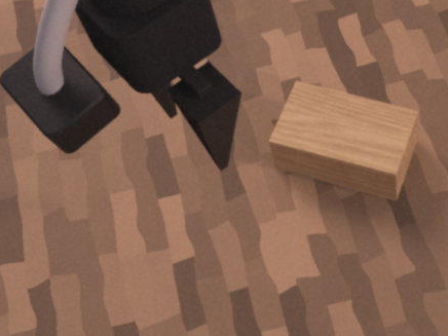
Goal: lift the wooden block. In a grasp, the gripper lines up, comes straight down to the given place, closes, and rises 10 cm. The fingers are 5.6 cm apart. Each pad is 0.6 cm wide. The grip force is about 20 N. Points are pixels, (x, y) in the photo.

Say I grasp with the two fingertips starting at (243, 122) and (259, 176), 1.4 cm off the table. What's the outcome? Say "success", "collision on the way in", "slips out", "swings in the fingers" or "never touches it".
never touches it
